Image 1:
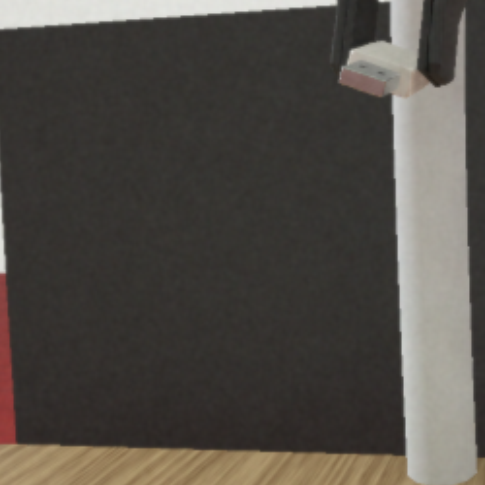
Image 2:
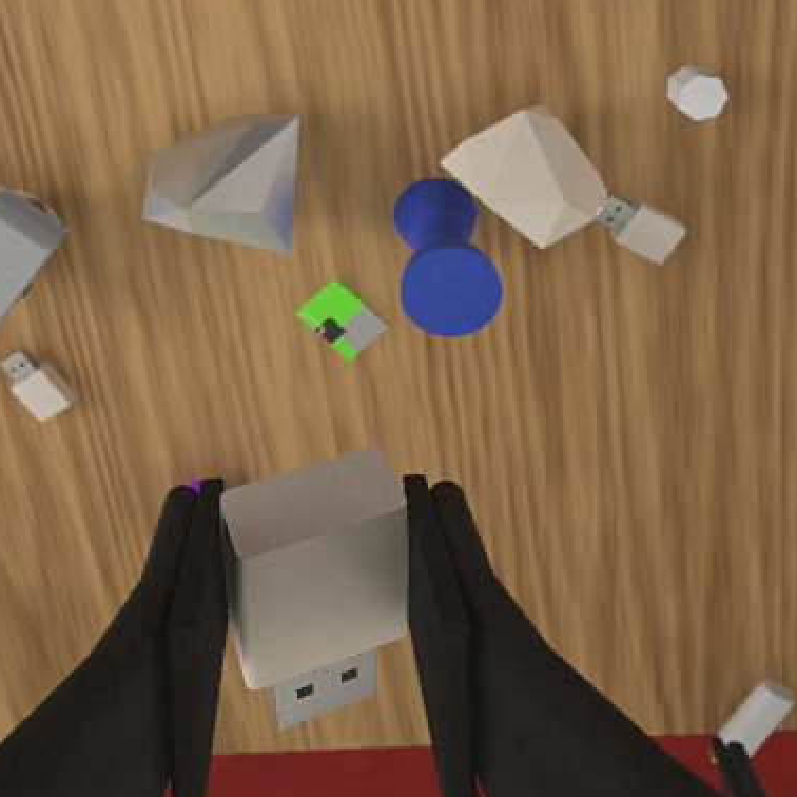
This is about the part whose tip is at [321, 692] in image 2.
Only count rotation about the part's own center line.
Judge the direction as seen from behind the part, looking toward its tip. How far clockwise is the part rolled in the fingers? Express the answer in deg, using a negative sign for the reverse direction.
-18
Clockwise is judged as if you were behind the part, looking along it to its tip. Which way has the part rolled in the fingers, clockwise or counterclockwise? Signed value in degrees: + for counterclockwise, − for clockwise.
+18
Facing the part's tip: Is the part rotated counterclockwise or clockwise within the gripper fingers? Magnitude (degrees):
18° clockwise
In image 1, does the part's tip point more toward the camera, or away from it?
toward
